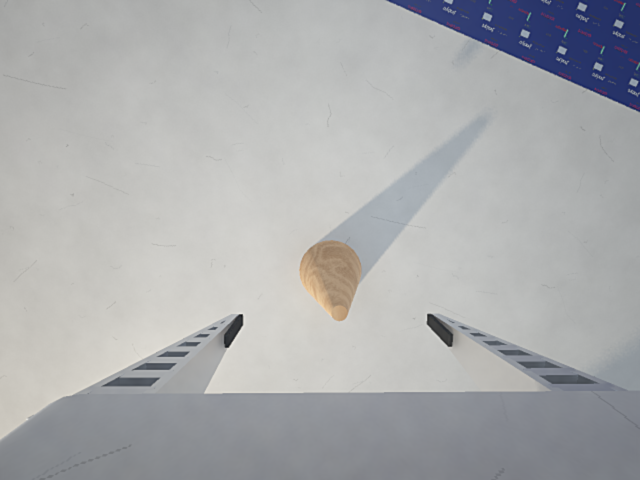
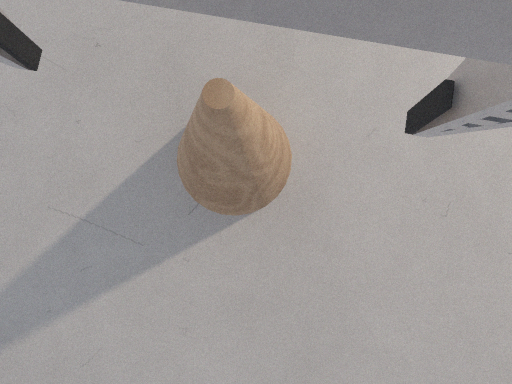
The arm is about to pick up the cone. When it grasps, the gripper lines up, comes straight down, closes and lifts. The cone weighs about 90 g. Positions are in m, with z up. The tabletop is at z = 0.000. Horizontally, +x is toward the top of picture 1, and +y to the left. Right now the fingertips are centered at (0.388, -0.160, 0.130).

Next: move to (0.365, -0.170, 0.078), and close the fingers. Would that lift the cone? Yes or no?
No
